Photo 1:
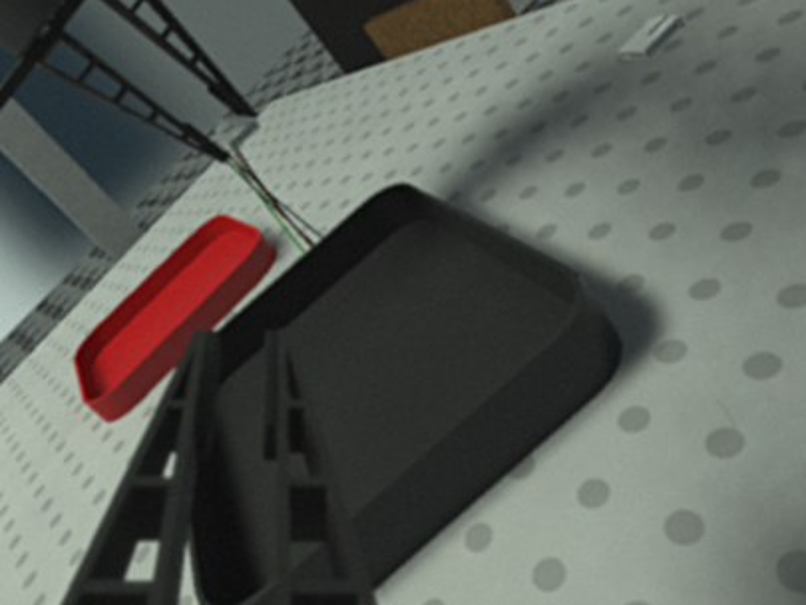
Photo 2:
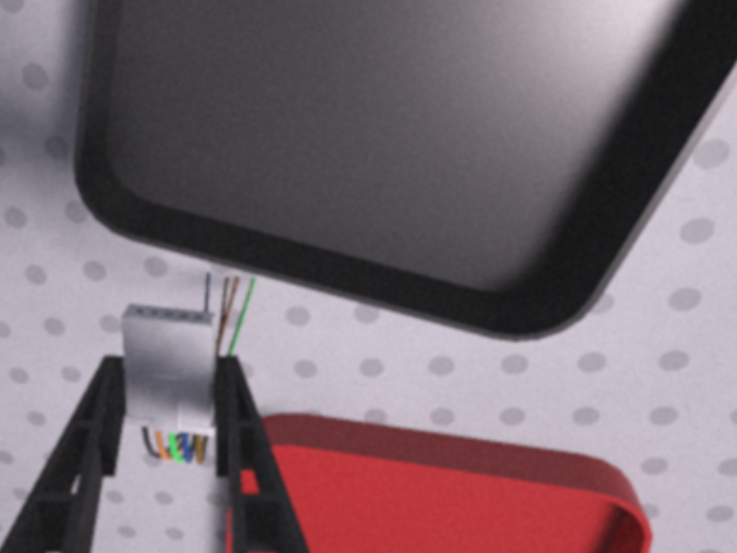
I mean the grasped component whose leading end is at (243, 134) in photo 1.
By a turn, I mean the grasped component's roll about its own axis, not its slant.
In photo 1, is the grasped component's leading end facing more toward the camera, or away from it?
toward

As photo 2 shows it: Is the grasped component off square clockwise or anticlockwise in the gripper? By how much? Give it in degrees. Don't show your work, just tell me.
clockwise, 11 deg
